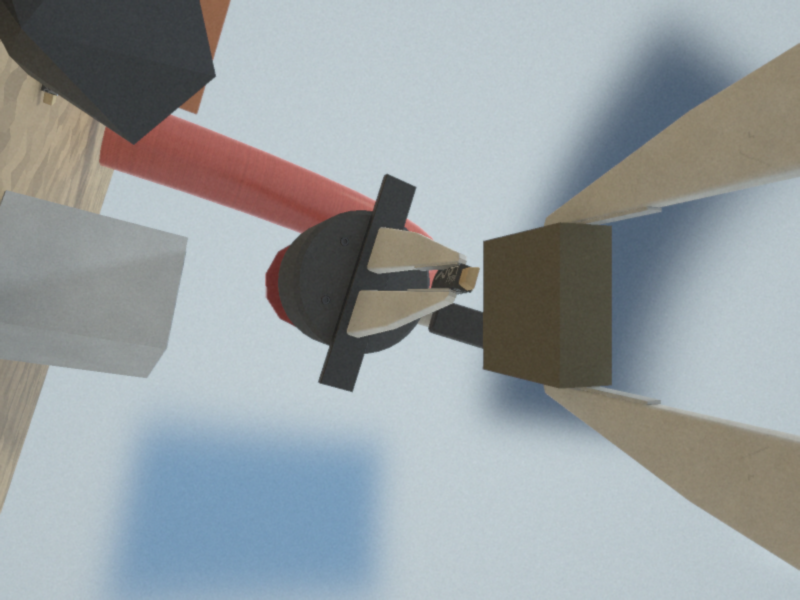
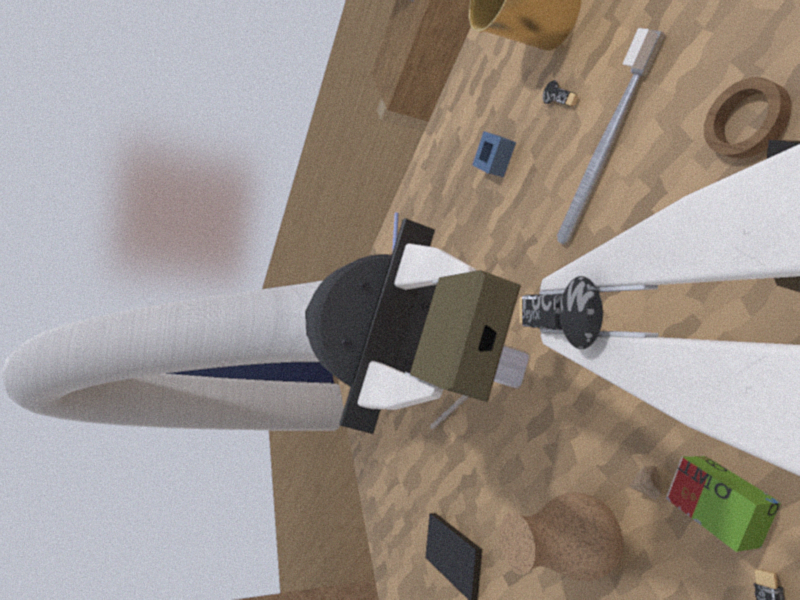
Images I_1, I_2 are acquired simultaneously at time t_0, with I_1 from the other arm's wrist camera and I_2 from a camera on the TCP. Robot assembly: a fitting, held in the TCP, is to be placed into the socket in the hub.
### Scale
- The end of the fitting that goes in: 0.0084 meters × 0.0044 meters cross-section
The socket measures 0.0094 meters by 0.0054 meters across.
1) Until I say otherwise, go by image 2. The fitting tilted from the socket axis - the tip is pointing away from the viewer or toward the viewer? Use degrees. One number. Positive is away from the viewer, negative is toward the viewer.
5.3

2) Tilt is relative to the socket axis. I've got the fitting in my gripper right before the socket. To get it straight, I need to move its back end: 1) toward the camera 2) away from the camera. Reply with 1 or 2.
2

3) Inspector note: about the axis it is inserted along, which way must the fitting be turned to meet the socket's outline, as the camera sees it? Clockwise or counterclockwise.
clockwise

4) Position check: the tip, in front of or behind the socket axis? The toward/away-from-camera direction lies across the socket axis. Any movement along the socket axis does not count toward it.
behind

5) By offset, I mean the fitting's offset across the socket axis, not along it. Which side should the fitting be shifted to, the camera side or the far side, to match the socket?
The camera side, 5.2 mm.

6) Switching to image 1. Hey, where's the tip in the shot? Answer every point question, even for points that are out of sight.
(472, 276)

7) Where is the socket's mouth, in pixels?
(499, 307)

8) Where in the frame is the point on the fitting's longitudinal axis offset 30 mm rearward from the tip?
(444, 283)

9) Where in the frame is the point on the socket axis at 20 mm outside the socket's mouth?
(472, 307)

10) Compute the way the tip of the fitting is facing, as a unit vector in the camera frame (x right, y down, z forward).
[0.25, -0.05, -0.97]

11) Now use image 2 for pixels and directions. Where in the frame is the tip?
(525, 310)

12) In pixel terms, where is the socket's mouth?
(487, 339)

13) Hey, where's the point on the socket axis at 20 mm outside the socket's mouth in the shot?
(516, 343)

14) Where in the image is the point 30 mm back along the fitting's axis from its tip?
(574, 312)

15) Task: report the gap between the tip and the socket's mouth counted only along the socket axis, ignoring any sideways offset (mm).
15.0 mm

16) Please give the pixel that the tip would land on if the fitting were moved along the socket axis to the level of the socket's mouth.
(503, 310)

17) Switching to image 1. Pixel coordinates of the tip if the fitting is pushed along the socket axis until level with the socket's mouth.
(492, 274)

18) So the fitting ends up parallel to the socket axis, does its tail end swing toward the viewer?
yes

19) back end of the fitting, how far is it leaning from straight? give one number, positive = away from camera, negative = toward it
+4.6°
